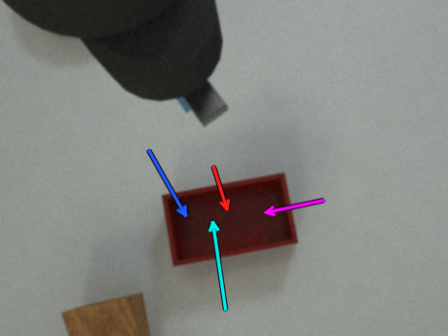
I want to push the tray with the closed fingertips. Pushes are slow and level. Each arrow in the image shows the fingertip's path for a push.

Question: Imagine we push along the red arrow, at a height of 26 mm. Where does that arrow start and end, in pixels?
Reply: From (213, 167) to (226, 209)

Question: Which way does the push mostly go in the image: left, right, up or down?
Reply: down

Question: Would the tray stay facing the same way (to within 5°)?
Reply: Yes.
